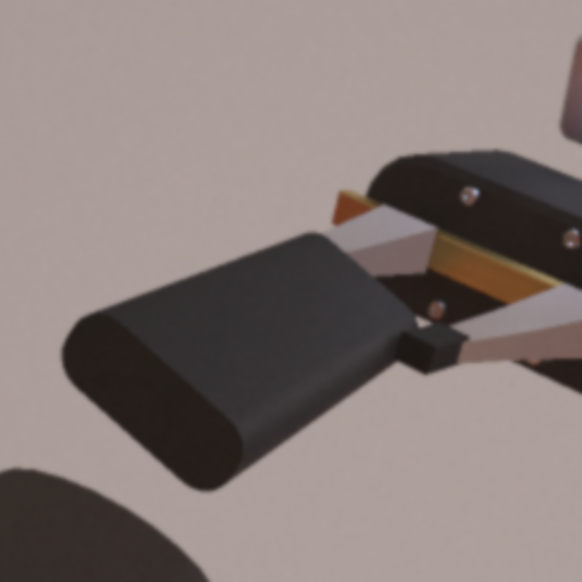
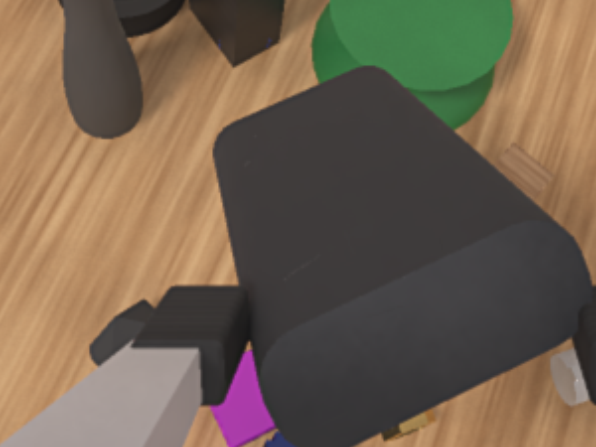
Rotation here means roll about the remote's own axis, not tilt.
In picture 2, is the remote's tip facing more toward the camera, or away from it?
Away

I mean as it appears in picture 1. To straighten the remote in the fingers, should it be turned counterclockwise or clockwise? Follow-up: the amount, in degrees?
Counterclockwise, 21°
